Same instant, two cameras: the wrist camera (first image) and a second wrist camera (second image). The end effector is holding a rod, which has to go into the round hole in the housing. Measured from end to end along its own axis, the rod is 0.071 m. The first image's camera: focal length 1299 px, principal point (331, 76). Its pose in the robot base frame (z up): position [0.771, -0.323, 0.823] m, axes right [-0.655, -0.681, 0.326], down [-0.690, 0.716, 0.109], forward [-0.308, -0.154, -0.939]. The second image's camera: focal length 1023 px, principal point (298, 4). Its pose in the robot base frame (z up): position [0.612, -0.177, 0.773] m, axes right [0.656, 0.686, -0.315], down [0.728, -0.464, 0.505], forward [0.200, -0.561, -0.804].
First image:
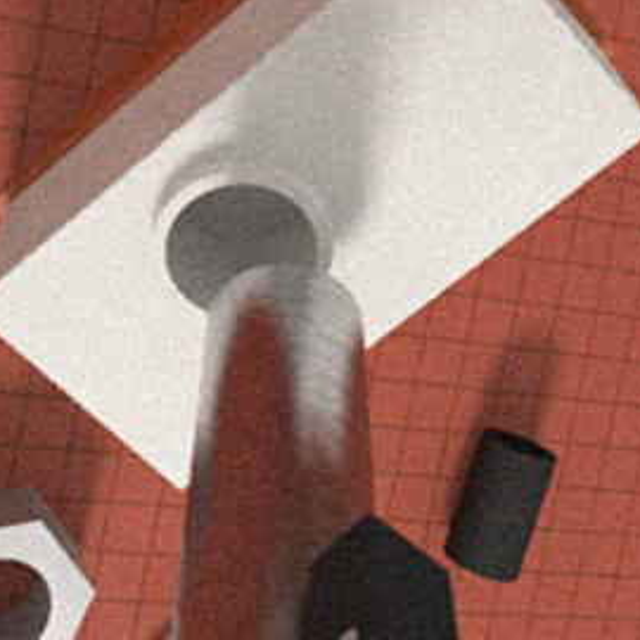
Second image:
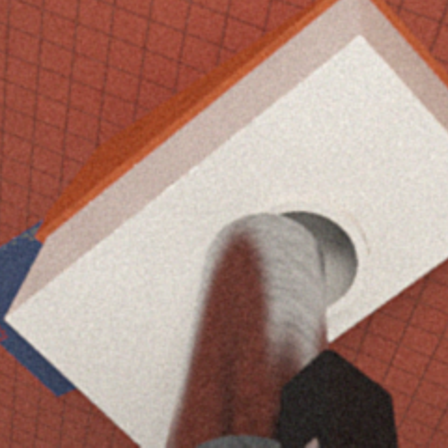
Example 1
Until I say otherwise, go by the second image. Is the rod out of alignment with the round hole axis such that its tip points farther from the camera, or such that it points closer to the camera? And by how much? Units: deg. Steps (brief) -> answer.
If it were straight, the rod would be seen about 32° from end-on
It's seen about 27° from end-on
Its tail end leans 32 - 27 = 5° closer to the camera, so its tip points farther from the camera
So: Farther, 5°
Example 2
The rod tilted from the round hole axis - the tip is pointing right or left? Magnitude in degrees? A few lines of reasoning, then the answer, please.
Tip at (264, 269)
50 mm back along its center line: (251, 421)
If it were straight, that would be at (242, 445)
The difference has a component of 7.4 px right
At about 6.51 px/mm, that's 7.4 / 6.51 = 1.1 mm
Its tail end leans asin(1.1 / 50) = 1° that way, so its tip points left
So: Left, 1°
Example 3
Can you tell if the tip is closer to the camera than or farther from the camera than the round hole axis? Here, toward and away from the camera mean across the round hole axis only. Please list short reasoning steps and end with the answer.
The second image: tip at (264, 269), round hole at (299, 262)
The first image: tip at (285, 329), round hole at (241, 253)
Let g be the gap along the axis, d the offset away from the second image's camera, and s the offset to the right in the second image
s ≈ -7.2 mm
In the second image it looks 1.8 mm out along the axis: 0.52 g + 0.85 d + 0.03 s = 1.8
In the first image it looks 11.4 mm out along the axis: 0.49 g - 0.87 d - 0.03 s = 11.4
Solving: g = 13.0 mm, d = -5.6 mm
So: Closer
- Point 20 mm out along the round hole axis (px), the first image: (239, 320)
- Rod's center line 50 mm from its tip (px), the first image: (279, 588)
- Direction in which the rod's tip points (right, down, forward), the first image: [-0.02, -0.45, 0.89]
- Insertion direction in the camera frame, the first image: [-0.05, -0.37, 0.93]
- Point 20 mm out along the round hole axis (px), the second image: (296, 317)
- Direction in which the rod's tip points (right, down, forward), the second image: [0.01, -0.21, 0.98]
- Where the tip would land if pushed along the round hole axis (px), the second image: (268, 236)
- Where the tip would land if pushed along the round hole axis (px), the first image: (283, 285)
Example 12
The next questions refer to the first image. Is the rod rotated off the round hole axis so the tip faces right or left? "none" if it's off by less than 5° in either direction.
none
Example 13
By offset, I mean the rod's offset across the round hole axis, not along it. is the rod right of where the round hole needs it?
yes
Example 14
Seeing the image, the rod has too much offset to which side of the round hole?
The right
